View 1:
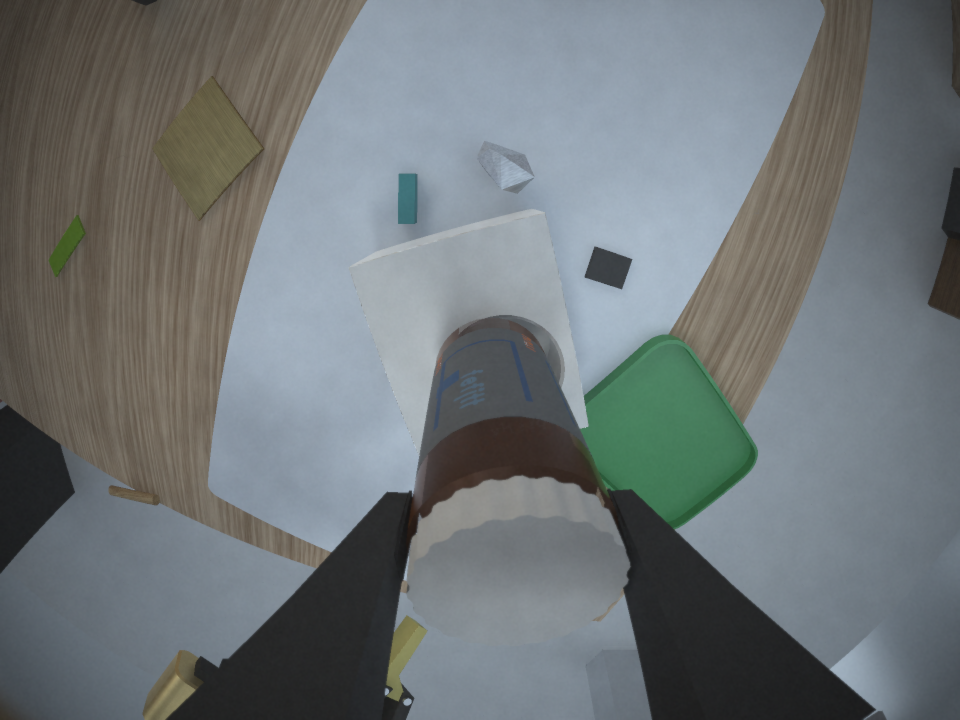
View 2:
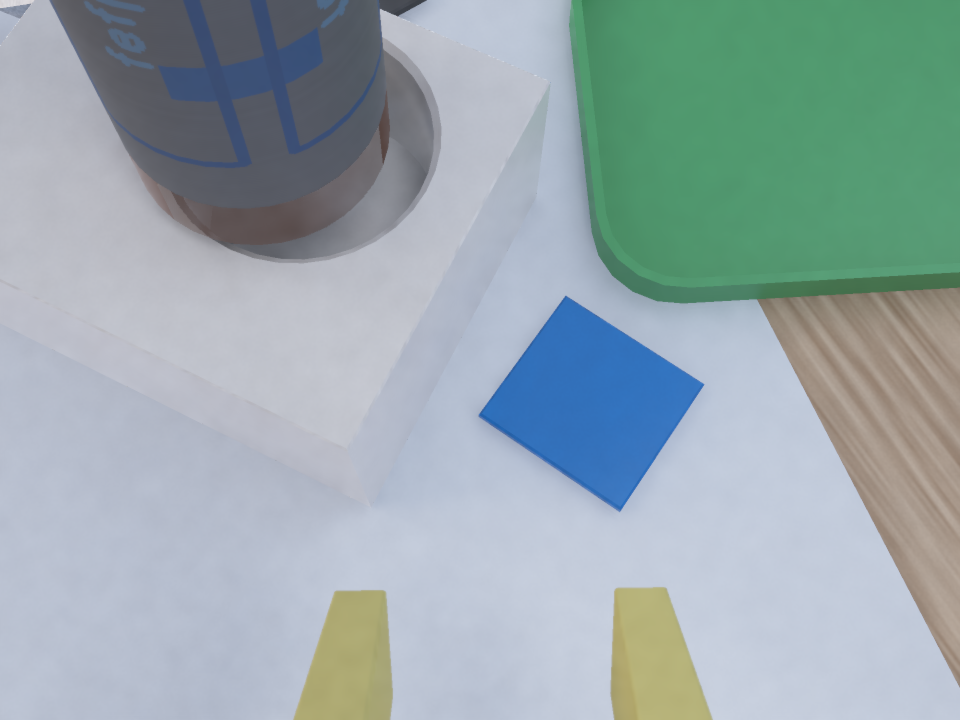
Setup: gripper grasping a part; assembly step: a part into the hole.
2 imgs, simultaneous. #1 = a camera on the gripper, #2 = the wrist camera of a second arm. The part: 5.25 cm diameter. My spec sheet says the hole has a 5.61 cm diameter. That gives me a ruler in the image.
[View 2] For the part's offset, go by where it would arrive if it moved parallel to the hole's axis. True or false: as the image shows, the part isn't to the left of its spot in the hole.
False

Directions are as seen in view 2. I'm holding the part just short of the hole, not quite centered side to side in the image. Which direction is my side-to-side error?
Leftward.

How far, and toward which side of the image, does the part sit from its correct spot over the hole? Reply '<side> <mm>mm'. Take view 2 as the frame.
left 7.6mm

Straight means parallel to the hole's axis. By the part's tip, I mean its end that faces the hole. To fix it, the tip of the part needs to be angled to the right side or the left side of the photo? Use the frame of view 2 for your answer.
It needs to be angled to the right side.

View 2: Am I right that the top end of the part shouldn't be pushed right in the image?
Yes
